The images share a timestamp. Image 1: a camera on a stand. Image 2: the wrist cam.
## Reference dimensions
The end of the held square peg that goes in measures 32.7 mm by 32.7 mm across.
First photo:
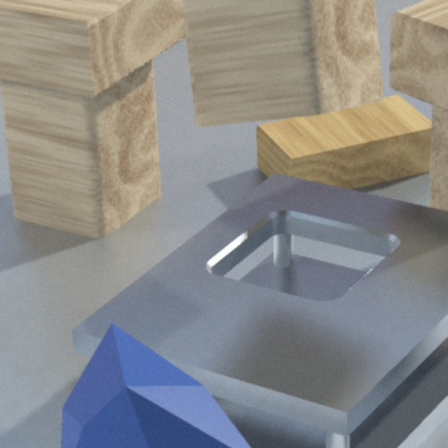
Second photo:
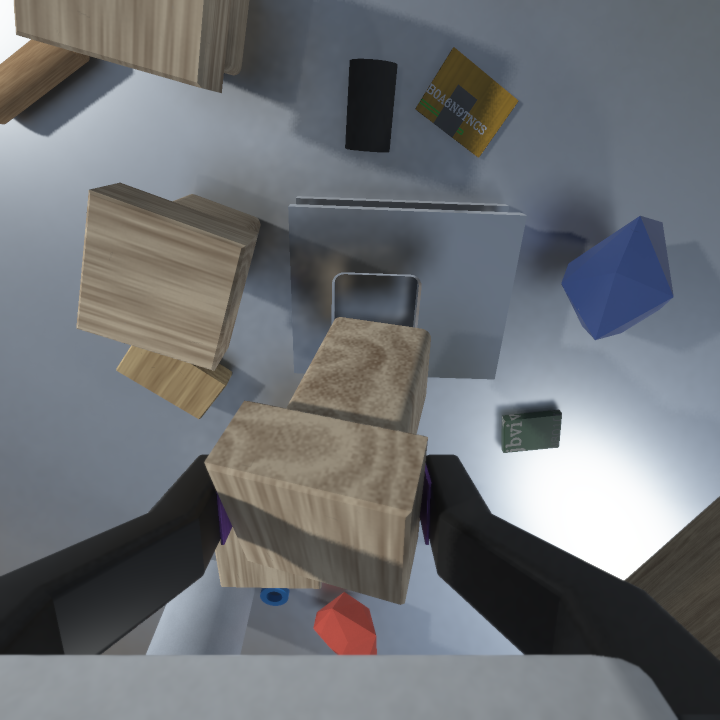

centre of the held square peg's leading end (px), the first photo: (290, 113)
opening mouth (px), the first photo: (302, 253)
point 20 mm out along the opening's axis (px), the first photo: (301, 177)
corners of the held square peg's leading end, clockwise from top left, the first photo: (190, 127), (264, 112), (388, 99), (319, 114)
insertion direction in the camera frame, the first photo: [0.11, 0.82, 0.56]
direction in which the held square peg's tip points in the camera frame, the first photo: [0.14, 0.97, 0.21]
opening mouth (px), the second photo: (375, 315)
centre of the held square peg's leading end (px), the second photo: (381, 360)
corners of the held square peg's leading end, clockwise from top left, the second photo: (332, 315), (431, 330), (425, 401), (339, 386)
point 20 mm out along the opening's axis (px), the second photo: (376, 335)
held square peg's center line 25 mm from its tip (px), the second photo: (361, 413)
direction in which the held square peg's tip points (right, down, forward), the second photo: [0.28, -0.64, 0.71]
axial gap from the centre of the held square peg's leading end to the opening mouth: 36.0 mm
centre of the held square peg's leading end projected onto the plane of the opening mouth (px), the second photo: (377, 320)
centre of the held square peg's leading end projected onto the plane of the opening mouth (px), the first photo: (292, 253)

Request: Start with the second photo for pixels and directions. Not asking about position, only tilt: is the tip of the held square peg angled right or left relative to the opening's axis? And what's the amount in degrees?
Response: right, 17°

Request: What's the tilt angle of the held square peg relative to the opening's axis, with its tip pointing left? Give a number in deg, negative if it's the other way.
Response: -17

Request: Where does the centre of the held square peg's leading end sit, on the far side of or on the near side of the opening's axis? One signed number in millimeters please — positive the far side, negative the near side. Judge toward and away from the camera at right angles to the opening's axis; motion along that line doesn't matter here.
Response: 2.3

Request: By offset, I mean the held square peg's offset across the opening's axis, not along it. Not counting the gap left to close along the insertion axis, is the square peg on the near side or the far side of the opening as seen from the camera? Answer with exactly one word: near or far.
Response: far

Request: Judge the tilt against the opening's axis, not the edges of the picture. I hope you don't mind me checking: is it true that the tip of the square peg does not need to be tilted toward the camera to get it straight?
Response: Yes

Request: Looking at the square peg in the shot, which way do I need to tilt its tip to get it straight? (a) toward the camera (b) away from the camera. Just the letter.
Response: b

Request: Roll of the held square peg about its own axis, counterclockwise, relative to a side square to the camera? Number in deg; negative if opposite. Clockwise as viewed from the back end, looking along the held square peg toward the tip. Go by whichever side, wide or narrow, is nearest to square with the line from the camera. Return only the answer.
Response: 16

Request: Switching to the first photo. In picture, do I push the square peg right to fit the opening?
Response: Yes

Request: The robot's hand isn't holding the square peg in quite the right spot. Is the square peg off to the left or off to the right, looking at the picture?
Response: It's off to the left.

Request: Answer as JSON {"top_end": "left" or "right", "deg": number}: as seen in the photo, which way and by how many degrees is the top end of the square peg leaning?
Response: {"top_end": "left", "deg": 5}

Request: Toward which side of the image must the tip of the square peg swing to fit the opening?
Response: Left

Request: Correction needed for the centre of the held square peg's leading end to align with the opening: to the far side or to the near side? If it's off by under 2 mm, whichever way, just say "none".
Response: none

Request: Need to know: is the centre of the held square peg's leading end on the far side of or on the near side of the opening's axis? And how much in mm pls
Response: far side, 0.1 mm
